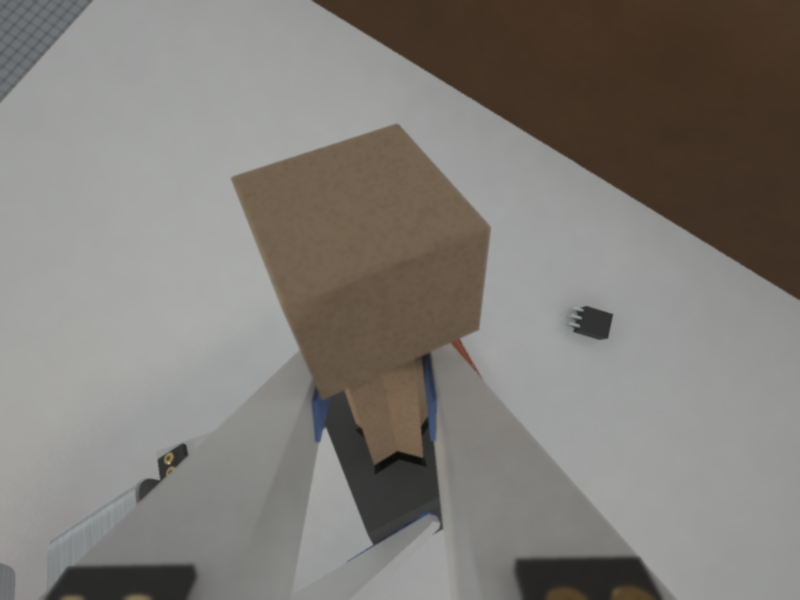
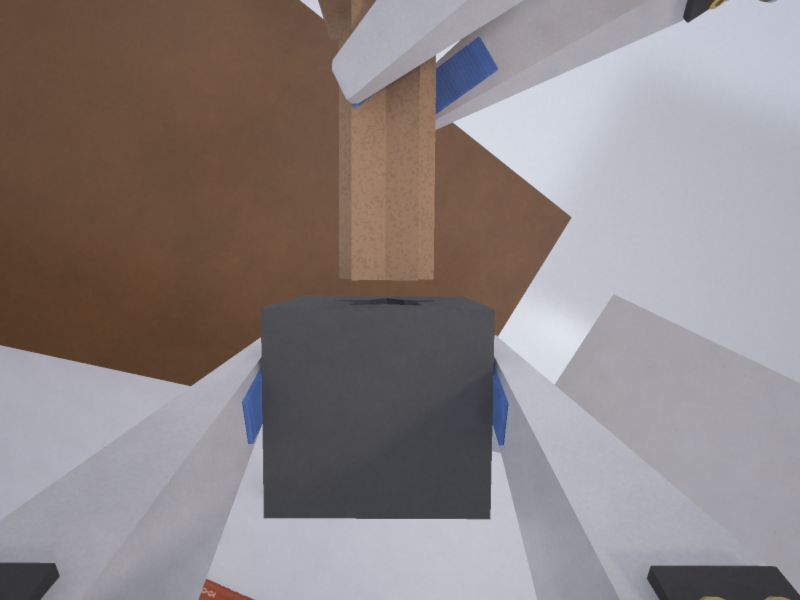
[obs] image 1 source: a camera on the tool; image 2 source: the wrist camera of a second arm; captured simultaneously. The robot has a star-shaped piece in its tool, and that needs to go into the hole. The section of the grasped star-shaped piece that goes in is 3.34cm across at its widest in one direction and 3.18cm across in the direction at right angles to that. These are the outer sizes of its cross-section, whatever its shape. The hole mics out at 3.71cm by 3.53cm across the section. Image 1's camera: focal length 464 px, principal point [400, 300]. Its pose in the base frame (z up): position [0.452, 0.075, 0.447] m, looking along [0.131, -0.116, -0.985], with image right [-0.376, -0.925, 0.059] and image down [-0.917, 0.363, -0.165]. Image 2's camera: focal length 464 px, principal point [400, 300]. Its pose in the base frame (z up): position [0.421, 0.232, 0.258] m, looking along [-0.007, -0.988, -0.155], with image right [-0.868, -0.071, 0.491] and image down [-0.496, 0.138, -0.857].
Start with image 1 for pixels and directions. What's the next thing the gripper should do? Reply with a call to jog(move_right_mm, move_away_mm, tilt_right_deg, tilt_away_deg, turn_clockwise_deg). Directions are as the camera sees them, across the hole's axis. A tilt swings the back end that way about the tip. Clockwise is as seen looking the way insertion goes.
jog(0.1, -0.1, 0, 0, 0)
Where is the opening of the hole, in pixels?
[396, 436]
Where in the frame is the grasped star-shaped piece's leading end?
[394, 429]
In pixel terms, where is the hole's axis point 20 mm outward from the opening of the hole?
[392, 417]
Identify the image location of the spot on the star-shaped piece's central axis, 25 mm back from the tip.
[389, 403]
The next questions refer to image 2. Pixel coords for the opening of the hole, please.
[386, 301]
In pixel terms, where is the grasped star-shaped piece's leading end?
[386, 279]
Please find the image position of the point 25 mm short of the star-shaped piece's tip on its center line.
[386, 205]
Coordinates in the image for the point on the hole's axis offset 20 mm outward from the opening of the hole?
[386, 243]
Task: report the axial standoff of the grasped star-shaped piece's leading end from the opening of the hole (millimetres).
7.7 mm
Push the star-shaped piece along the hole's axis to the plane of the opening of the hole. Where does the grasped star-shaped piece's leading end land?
[385, 301]
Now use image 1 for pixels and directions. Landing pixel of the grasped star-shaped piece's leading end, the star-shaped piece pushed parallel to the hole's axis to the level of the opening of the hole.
[396, 435]
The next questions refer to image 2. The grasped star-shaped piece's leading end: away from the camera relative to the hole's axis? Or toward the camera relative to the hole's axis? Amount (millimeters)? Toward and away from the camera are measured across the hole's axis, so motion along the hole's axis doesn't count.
Toward, 0.1 mm
